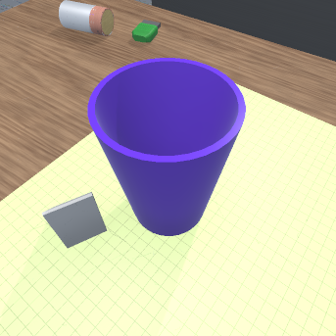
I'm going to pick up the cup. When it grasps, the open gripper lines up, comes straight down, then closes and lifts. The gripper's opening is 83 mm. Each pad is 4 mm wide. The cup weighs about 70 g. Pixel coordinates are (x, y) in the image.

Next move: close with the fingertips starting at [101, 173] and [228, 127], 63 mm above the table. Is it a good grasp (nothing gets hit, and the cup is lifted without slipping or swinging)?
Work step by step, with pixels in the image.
Way in: clear.
The fingers overlap it by 36 mm from their tips.
Width at the pads: 76 mm
Once gripped, the pads press on it about 5° from head-on.
Weight: about 70 g
Center of mass: [168, 165], 1 mm horizontally from the middle of where it's gripped
The pads can hold that.
Answer: Yes
